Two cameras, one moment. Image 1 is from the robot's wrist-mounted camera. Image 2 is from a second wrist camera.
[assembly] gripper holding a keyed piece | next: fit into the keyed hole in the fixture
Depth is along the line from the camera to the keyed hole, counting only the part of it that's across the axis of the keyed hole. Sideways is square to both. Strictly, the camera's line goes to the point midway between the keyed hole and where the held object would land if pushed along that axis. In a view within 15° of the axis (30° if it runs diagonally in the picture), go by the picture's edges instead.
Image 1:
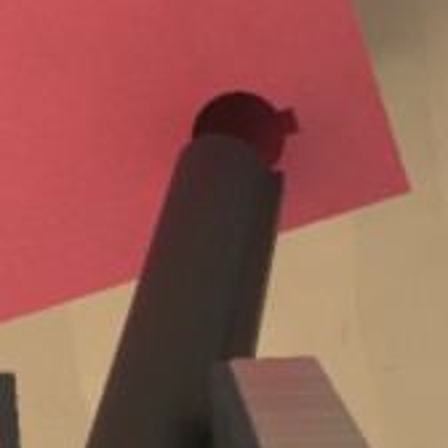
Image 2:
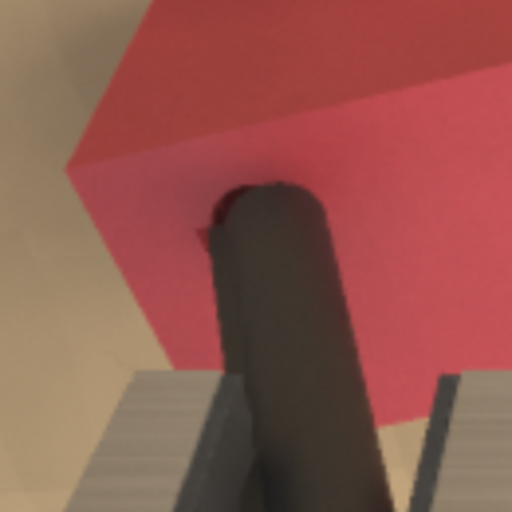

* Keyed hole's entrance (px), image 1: (238, 137)
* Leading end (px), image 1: (222, 174)
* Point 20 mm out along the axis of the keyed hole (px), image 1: (285, 229)
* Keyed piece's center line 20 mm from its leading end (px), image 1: (188, 306)
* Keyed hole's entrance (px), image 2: (262, 226)
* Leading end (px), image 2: (275, 225)
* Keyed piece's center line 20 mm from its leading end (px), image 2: (298, 345)
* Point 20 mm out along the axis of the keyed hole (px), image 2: (204, 381)
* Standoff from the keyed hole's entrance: 3 mm
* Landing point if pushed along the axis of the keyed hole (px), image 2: (283, 205)
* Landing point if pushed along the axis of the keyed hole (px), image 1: (216, 162)

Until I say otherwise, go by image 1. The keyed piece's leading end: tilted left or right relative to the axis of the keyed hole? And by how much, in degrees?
20° right

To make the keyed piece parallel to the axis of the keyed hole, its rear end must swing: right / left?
Right

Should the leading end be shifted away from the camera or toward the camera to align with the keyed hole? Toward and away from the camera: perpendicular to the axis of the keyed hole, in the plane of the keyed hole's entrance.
Toward

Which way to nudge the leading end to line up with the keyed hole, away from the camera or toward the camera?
Toward

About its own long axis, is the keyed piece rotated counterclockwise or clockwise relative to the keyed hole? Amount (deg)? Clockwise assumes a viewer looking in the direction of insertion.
16° clockwise

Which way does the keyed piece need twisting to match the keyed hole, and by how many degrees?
Counterclockwise, 16°

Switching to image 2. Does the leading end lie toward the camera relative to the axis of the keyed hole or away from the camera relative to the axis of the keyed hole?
Toward

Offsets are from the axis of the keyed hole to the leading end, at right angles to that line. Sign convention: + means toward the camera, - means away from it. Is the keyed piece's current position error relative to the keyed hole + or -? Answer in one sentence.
The error is +.
